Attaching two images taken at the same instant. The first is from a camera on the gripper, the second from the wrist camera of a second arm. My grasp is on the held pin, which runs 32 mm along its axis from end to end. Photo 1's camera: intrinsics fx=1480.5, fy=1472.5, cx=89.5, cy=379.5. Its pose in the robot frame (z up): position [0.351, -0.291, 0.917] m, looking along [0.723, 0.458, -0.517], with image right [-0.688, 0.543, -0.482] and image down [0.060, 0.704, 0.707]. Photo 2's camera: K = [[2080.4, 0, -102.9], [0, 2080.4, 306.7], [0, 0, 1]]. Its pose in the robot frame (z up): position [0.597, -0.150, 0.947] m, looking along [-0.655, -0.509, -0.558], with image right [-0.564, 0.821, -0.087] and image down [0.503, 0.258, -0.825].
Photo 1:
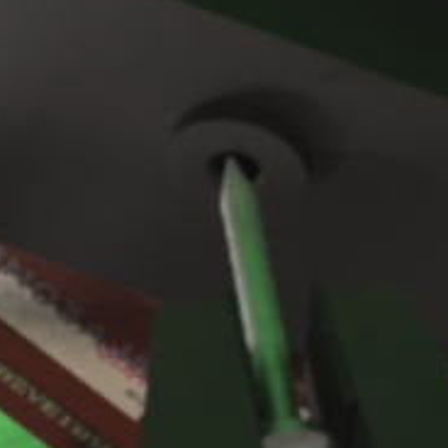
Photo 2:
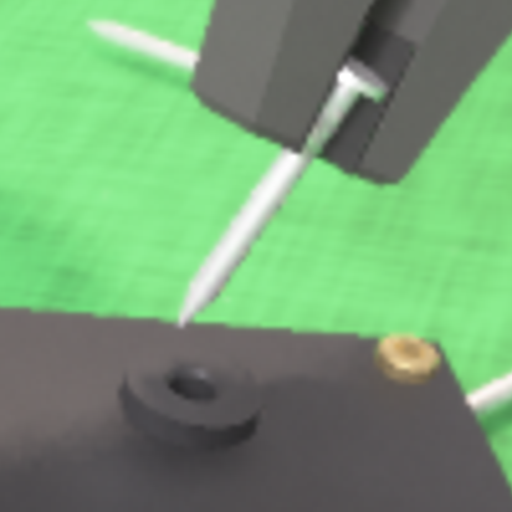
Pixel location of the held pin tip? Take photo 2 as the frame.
[178, 326]
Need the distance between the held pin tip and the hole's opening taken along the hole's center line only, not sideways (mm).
3.4
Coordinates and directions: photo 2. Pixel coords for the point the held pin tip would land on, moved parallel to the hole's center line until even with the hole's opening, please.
[172, 352]
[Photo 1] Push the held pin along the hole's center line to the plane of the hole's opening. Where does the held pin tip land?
[238, 133]
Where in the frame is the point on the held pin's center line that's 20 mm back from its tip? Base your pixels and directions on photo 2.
[287, 169]
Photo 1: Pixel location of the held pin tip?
[230, 158]
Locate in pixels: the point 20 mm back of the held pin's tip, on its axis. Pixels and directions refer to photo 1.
[265, 332]
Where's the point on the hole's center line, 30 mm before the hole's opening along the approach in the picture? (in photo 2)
[263, 125]
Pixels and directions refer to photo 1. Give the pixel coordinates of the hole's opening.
[235, 172]
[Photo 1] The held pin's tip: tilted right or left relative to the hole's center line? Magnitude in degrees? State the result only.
22 degrees left
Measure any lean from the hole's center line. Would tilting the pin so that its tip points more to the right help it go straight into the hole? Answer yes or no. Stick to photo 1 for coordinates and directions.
yes
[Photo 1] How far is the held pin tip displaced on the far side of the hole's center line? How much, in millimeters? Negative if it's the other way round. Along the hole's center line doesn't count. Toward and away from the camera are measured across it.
-5.5
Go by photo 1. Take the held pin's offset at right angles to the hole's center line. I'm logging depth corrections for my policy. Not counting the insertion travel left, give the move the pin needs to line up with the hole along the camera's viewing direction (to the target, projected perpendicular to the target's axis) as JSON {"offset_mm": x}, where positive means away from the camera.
{"offset_mm": 5.5}
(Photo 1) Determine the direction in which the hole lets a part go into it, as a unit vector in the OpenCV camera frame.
[0.28, -0.80, 0.52]
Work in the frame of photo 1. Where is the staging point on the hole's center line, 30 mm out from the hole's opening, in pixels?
[157, 420]
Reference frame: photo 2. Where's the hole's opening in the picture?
[194, 384]
